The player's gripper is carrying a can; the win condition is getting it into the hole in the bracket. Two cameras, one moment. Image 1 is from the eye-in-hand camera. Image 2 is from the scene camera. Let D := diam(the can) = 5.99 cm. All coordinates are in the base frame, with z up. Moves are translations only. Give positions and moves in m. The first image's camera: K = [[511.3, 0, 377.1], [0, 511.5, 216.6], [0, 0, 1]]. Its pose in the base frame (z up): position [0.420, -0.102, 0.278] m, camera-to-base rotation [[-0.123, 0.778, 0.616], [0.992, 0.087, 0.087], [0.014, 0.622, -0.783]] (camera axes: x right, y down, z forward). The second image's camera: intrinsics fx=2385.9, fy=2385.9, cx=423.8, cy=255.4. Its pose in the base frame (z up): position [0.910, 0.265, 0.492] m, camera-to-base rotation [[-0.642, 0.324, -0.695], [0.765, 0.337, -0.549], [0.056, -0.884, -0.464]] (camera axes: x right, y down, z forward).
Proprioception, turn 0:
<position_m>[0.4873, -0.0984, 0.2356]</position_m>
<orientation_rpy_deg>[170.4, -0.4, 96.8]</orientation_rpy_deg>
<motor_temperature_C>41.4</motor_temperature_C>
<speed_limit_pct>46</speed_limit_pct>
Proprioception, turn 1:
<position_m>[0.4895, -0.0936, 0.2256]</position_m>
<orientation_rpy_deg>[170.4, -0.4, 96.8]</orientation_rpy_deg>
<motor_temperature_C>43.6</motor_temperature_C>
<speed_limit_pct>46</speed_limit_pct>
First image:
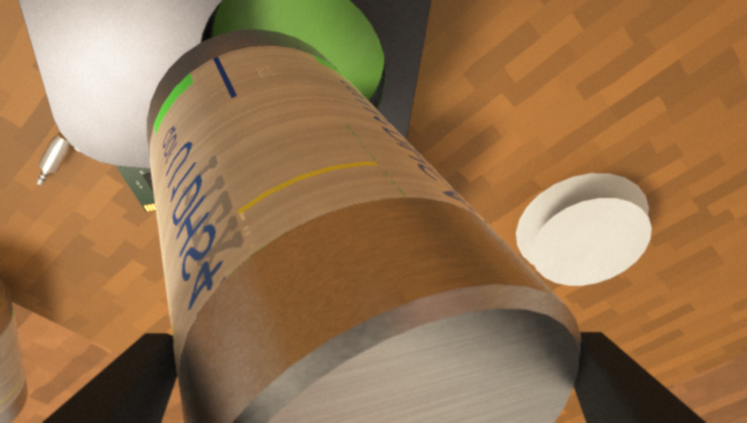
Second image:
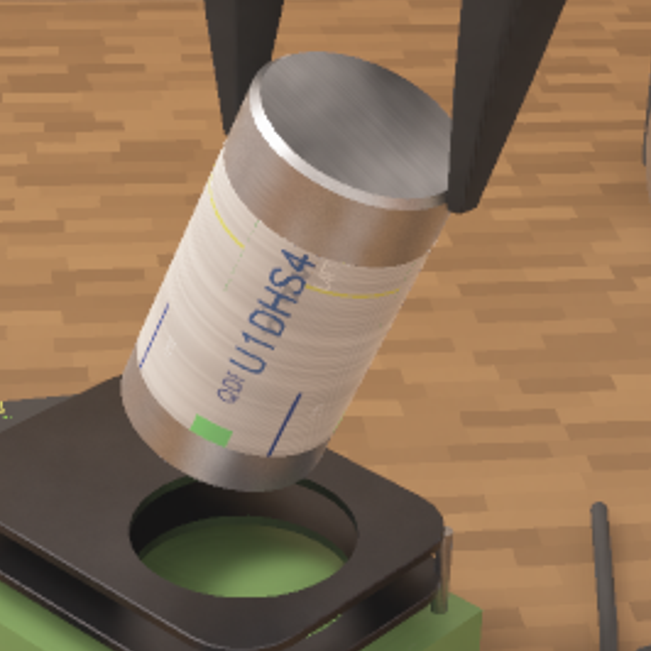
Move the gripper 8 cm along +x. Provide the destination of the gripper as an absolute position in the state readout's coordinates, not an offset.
[0.5695, -0.0936, 0.2256]
